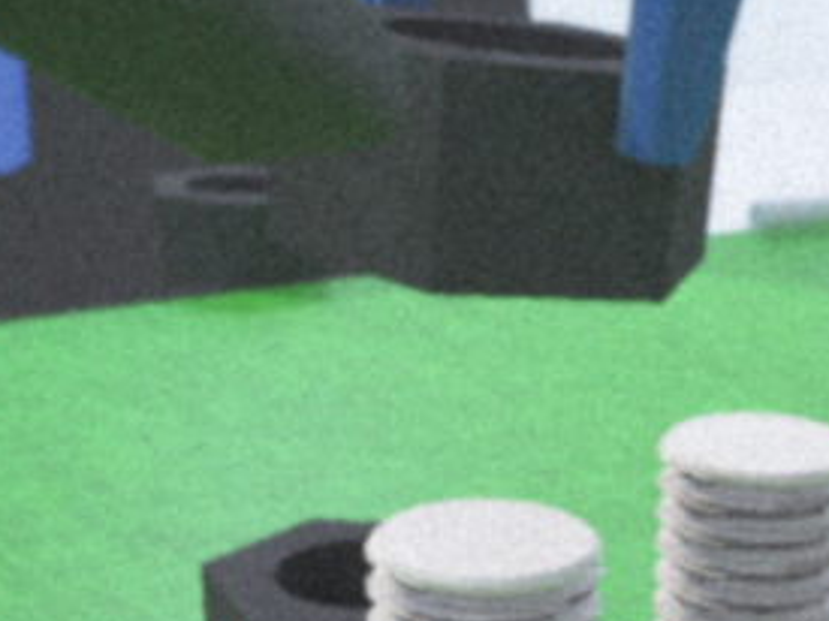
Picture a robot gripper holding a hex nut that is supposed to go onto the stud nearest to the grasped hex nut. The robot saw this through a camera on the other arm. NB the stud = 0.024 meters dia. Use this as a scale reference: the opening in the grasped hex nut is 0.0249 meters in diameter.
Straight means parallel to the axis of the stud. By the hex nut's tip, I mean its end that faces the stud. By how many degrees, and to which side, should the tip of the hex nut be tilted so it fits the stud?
4° to the right
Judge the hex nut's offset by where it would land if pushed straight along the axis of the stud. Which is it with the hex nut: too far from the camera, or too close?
Too far from the camera, 7.4 mm.
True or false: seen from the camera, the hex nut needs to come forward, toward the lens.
True
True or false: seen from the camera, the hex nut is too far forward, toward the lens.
False
